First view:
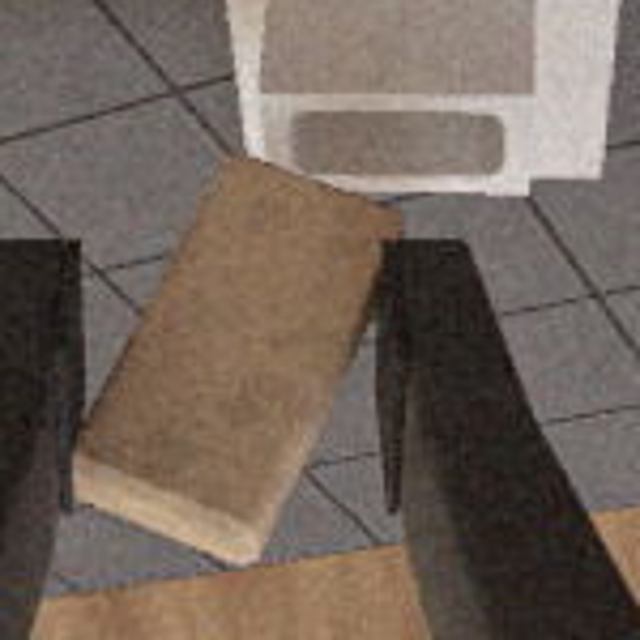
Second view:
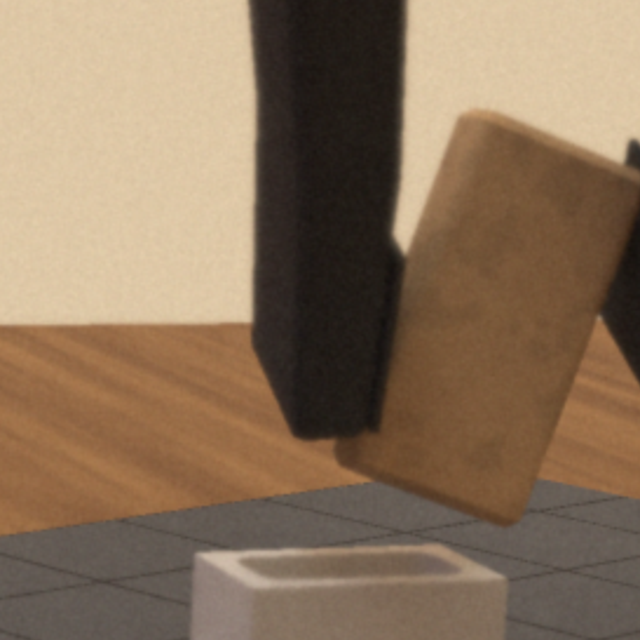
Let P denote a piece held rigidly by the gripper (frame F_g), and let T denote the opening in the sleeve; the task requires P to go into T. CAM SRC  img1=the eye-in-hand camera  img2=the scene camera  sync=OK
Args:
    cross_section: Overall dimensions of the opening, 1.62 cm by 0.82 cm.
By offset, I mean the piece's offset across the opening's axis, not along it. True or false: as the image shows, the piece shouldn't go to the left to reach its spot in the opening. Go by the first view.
True
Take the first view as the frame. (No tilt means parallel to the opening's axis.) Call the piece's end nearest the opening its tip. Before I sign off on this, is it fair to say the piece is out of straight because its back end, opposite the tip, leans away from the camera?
Yes
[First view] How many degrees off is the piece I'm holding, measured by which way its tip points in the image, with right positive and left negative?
19.7°
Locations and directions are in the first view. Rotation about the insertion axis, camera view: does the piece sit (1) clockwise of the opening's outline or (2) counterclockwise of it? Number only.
1
